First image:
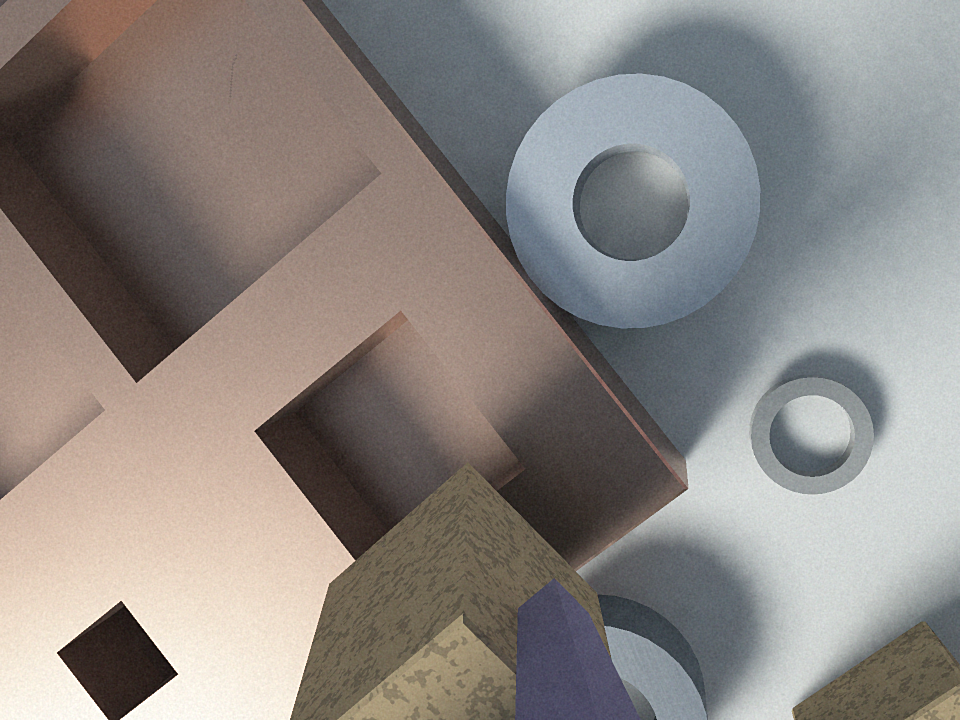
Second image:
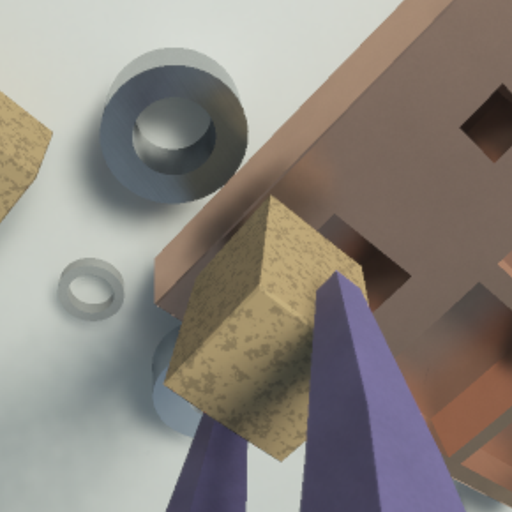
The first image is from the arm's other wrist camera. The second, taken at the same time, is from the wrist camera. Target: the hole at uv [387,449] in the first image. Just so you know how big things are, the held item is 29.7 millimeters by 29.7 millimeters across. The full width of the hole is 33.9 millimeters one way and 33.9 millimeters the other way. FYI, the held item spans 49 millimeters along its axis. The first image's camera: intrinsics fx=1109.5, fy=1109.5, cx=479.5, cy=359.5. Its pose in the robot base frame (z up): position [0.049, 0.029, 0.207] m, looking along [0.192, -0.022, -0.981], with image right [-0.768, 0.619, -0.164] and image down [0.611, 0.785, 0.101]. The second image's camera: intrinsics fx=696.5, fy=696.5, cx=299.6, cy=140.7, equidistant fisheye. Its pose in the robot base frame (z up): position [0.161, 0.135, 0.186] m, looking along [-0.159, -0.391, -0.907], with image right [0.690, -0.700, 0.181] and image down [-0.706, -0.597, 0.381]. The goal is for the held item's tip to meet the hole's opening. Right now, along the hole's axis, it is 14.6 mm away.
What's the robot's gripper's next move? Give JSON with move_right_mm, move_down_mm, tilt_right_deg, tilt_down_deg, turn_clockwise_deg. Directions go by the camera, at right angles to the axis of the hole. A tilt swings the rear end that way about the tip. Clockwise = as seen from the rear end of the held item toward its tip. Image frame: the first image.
{"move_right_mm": -15.9, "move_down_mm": -18.7, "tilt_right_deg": -9, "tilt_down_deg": -9, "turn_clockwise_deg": 3}
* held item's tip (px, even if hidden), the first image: x=463, y=586
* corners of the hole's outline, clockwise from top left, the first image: x=253, y=430, x=400, y=310, x=525, y=469, x=373, y=584
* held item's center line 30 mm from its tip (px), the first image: x=459, y=690
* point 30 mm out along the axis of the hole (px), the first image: x=335, y=487
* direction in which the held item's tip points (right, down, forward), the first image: [0.00, -0.26, 0.97]
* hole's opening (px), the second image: x=333, y=286
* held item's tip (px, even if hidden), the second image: x=278, y=271
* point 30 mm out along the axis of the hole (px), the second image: x=359, y=351
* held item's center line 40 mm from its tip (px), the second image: x=272, y=356
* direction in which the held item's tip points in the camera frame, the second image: [0.00, -0.26, 0.97]
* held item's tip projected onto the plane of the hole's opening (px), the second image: x=269, y=242
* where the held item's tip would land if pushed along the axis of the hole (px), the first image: x=478, y=560
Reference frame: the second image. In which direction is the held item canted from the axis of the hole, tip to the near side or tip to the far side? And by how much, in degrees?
far side, 11°
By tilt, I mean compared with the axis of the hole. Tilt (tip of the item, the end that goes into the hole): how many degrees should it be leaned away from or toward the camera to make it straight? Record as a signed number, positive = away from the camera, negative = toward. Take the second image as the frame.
-11°
